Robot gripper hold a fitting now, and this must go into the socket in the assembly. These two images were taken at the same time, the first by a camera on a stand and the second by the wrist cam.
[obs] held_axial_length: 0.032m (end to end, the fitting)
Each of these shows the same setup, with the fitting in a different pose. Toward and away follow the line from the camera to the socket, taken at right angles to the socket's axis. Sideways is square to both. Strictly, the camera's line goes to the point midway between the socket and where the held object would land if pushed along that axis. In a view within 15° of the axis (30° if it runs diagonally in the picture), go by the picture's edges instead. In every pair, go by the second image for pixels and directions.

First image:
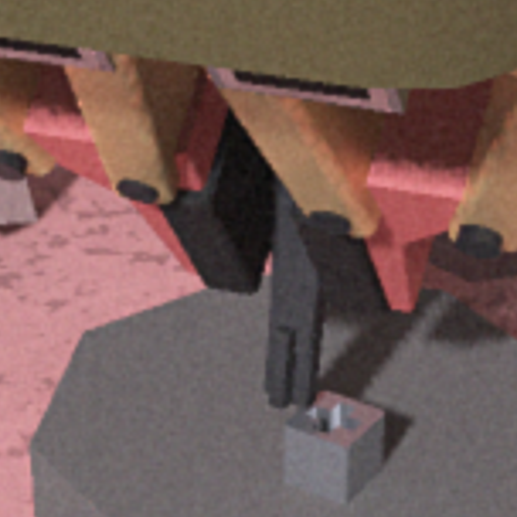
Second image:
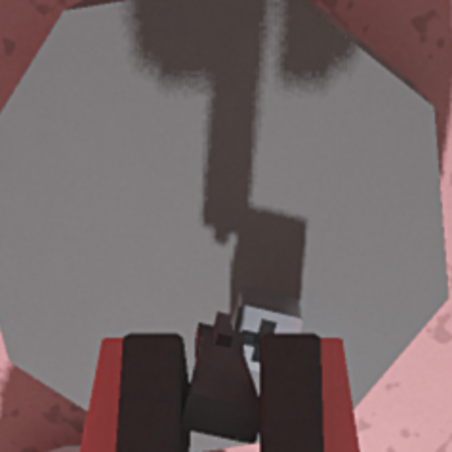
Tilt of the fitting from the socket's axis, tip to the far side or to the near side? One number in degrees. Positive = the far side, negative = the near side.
4

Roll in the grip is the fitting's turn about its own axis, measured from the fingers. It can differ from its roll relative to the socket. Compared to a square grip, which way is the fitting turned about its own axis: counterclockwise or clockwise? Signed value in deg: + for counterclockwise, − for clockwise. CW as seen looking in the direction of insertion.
-14

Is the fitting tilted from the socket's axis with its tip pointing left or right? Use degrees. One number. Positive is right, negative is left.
-3

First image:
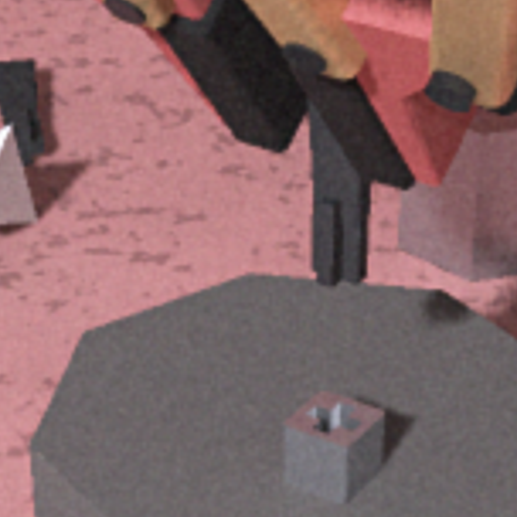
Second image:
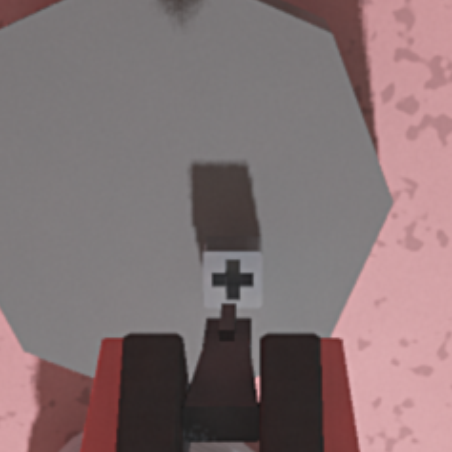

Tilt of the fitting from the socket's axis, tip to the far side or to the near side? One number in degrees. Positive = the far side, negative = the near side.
0

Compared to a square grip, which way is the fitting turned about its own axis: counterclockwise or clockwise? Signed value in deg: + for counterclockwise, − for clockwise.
0

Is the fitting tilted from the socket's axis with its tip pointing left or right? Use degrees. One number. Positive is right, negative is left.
0

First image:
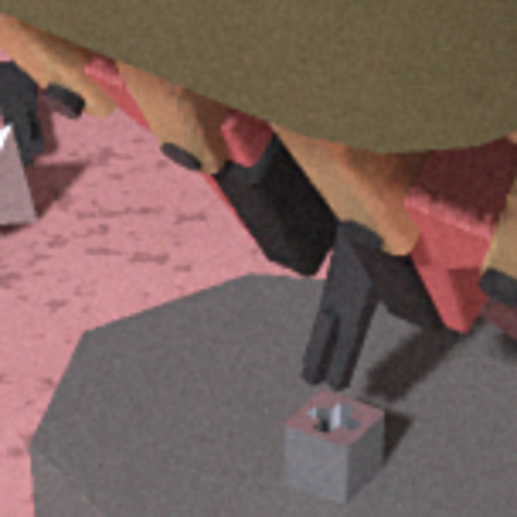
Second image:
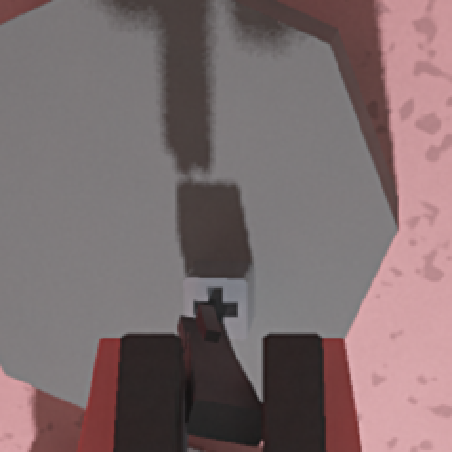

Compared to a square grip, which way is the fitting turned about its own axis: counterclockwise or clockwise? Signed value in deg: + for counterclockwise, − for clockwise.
-16

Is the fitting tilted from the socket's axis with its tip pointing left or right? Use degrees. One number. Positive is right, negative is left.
-13

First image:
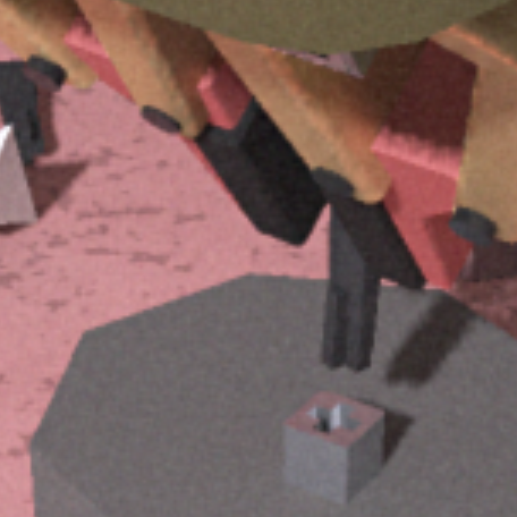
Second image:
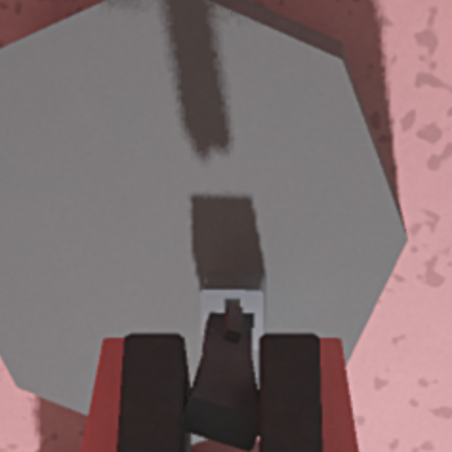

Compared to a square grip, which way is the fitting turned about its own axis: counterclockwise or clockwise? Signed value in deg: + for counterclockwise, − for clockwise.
-20

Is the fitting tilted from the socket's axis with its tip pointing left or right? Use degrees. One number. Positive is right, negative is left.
-3
